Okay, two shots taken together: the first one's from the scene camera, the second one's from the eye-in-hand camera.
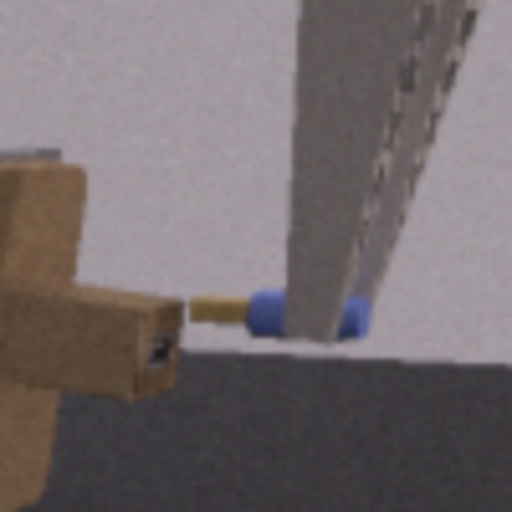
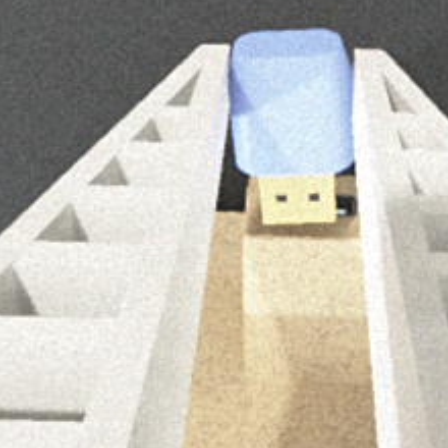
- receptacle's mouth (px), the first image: (160, 350)
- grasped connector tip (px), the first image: (195, 307)
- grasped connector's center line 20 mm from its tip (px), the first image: (296, 315)
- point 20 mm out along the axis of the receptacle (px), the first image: (258, 365)
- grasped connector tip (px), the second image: (299, 214)
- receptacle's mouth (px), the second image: (318, 204)
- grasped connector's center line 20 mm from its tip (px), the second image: (292, 118)
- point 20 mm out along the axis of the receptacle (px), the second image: (323, 109)
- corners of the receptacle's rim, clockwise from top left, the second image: (284, 195), (352, 197), (353, 214), (283, 212)
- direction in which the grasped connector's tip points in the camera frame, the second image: [0.05, 0.83, 0.56]
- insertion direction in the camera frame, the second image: [-0.03, 0.87, 0.50]
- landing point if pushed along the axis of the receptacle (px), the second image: (298, 236)
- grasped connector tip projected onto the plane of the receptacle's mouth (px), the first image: (172, 304)
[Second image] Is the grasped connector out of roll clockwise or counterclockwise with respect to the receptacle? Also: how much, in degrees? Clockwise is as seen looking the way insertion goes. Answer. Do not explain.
0°
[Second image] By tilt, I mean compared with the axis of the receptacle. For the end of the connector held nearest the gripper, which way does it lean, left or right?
left
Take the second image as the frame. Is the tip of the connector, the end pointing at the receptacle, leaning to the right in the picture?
Yes
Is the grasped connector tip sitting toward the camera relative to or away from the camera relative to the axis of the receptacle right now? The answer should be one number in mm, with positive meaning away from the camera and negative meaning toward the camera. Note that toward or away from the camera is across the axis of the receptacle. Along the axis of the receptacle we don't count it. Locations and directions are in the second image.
-9
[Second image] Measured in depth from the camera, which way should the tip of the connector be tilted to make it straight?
Toward the camera
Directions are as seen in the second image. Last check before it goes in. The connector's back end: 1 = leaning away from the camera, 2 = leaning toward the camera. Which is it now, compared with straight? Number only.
2
